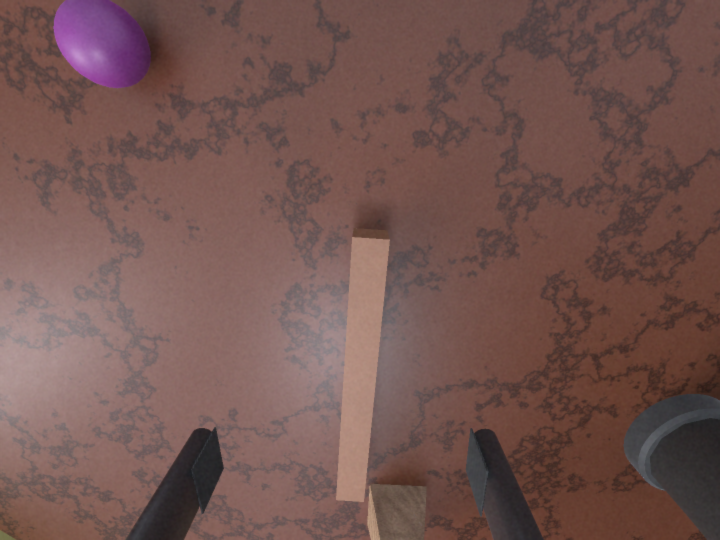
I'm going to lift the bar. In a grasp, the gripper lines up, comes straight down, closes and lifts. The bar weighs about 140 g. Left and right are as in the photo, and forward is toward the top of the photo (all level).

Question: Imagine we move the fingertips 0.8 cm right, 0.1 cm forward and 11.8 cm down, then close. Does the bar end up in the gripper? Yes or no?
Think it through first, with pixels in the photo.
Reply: Open fingertips: (298, 310) and (431, 310)
Their height above the table: 2.0 cm
Way in: clear.
The fingers overlap it by 0.7 cm from their tips.
Width at the pads: 2.5 cm
Once gripped, the pads press on it head-on.
Weight: about 140 g
Center of mass: (359, 377), 6.2 cm horizontally from the middle of where it's gripped
The pads can hold that.
Answer: Yes

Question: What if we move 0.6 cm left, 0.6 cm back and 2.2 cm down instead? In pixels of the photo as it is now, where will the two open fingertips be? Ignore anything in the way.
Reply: (228, 417) and (439, 418)

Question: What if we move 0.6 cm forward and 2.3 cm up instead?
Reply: (187, 492) and (490, 495)

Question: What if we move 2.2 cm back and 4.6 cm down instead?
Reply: (261, 409) and (438, 409)

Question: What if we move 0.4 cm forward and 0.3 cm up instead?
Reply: (214, 446) and (471, 447)
